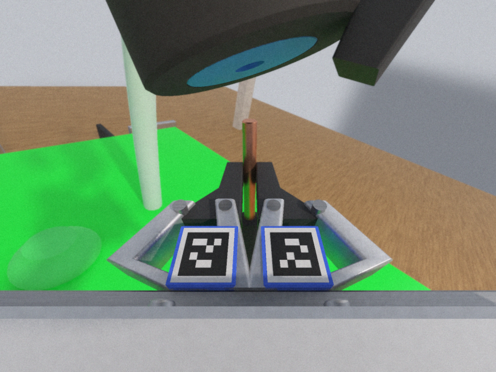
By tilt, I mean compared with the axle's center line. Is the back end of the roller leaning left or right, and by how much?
Left, 16°
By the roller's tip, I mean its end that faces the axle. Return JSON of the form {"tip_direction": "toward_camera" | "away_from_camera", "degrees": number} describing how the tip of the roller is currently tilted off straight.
{"tip_direction": "toward_camera", "degrees": 13}
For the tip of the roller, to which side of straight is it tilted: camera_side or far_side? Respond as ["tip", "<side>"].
["tip", "camera_side"]
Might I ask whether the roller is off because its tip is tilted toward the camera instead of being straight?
Yes
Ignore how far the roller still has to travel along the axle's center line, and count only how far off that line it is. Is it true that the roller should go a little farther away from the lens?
Yes
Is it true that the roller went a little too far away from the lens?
No
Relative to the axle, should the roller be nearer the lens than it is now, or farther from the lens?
Farther
